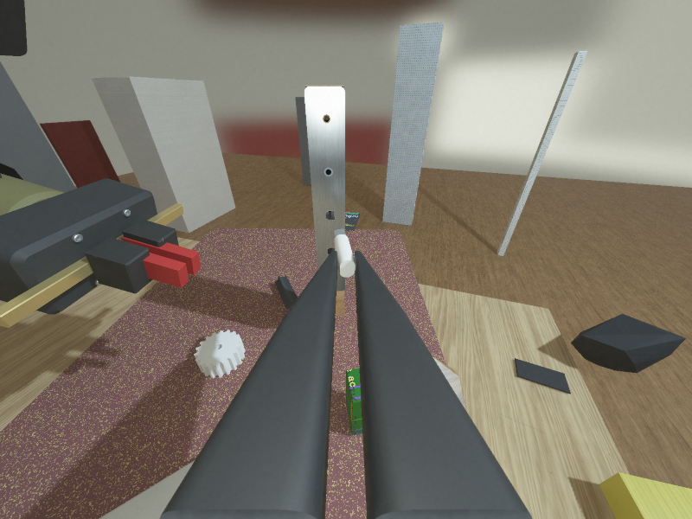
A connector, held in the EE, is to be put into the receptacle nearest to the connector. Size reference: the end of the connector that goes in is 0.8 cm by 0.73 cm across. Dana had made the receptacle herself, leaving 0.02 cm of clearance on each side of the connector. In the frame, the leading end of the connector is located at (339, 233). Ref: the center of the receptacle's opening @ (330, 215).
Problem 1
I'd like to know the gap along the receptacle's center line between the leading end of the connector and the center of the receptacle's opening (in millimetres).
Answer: 39 mm

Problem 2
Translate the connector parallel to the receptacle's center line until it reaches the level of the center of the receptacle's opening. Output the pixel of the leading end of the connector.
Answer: (337, 212)

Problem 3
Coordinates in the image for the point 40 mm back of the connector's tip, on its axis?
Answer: (346, 267)

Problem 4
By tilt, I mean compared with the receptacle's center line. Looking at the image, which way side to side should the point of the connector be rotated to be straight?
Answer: Right

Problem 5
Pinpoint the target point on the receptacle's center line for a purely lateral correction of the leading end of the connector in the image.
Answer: (330, 236)

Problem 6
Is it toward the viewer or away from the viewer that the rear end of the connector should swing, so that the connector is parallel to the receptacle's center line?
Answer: toward

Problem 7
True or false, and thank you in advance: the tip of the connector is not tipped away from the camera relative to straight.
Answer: True

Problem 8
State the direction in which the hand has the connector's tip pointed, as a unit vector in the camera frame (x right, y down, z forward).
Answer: [-0.14, -0.59, 0.79]

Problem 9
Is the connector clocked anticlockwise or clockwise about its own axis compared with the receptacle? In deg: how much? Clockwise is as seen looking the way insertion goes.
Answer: Hard to tell from this view: somewhere between 10.0 degrees clockwise and 18.0 degrees anticlockwise. A closer look or another angle would help.

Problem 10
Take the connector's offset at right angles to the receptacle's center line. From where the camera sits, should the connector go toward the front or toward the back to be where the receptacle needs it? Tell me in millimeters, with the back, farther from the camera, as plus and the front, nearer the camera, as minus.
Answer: +2 mm

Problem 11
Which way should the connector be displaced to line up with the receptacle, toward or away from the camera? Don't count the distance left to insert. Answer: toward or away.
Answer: away
